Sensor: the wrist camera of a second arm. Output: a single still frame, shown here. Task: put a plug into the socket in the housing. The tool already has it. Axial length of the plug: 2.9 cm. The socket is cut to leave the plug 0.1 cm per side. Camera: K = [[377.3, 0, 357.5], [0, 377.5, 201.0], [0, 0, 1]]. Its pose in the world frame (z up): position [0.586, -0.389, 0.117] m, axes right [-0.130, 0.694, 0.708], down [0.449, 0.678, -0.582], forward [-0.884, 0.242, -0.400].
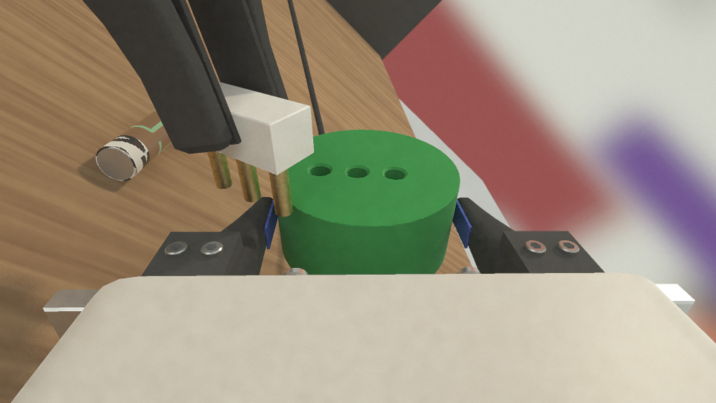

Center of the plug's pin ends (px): (252, 197)
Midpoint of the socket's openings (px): (357, 171)
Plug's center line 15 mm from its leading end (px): (243, 149)
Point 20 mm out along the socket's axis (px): (358, 111)
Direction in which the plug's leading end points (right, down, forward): [0.00, 0.82, 0.57]

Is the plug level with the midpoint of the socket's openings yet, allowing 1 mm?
Yes
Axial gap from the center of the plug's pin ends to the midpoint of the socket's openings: 1 mm
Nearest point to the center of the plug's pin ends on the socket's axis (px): (357, 169)
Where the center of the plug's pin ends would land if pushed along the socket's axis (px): (253, 199)

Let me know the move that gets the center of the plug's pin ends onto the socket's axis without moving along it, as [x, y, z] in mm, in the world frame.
[-20.1, 17.7, 20.6]

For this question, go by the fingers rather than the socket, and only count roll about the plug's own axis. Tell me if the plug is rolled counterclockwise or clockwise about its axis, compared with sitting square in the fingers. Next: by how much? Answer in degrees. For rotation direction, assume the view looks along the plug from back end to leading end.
10.1° clockwise

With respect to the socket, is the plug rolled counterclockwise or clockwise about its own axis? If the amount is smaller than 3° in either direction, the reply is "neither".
Clockwise

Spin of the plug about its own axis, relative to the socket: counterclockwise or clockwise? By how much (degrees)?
30.7° clockwise

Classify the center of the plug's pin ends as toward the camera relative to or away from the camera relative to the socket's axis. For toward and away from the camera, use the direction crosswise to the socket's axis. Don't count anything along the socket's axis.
Toward

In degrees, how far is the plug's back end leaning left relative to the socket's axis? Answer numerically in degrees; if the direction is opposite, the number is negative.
1.2

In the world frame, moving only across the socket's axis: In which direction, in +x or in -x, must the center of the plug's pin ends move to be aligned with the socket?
-x

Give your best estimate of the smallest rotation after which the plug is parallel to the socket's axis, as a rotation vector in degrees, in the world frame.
[-1, 0, 0]
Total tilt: 1.3°
